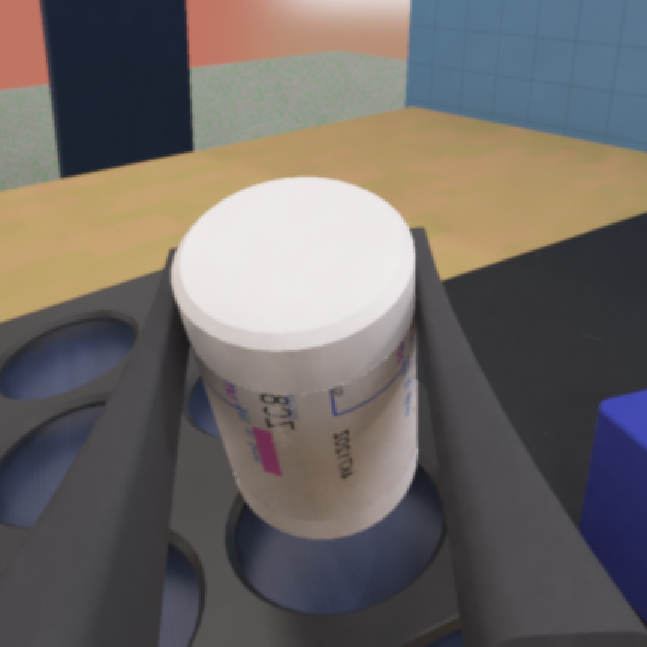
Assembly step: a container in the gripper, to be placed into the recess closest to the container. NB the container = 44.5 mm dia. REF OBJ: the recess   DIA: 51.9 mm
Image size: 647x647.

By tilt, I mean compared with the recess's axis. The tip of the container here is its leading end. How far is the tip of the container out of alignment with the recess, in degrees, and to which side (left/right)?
2 degrees, left
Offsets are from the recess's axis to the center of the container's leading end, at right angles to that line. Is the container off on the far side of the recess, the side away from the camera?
Yes
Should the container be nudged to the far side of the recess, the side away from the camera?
No
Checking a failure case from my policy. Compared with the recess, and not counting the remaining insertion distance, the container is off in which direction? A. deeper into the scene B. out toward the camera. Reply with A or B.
A
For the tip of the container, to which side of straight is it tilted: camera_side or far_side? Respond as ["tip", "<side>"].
["tip", "far_side"]
